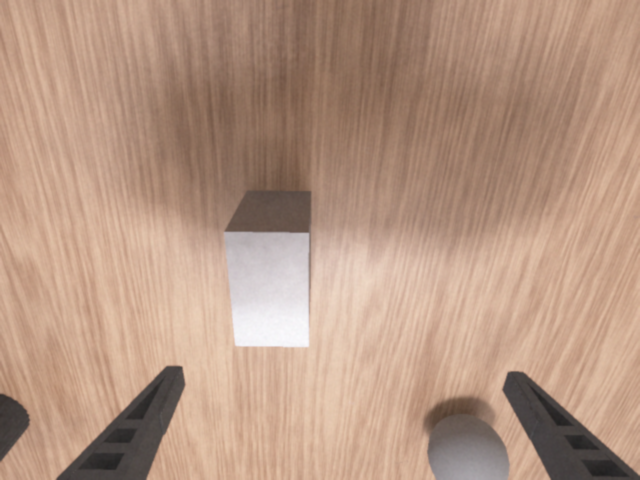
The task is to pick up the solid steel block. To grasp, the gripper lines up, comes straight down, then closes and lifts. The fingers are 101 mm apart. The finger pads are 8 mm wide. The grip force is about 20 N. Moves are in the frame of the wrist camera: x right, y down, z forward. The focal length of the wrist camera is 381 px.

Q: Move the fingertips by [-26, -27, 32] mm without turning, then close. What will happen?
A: It's held firmly, and lifts cleanly.

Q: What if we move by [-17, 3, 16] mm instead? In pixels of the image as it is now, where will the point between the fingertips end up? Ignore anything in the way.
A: [294, 369]

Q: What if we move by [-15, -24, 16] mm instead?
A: [301, 295]

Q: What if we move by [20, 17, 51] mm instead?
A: [382, 375]

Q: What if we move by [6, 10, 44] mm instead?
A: [352, 365]

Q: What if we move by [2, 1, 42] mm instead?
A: [343, 343]

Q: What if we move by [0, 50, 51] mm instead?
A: [337, 448]

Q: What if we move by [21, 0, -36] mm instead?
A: [448, 435]
